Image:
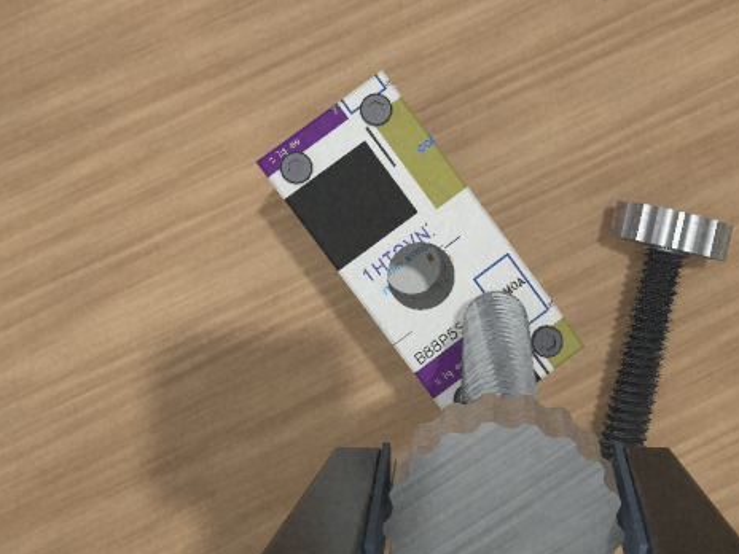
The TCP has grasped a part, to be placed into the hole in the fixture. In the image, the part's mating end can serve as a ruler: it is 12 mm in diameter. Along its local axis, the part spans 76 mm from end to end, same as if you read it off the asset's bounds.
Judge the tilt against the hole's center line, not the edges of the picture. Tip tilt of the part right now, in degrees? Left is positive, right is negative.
-5.2°
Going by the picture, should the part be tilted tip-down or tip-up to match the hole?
tip-down
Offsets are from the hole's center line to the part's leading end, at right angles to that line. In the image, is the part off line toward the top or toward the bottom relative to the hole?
Toward the bottom
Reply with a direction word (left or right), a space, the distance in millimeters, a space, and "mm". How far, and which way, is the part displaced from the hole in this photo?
right 13 mm
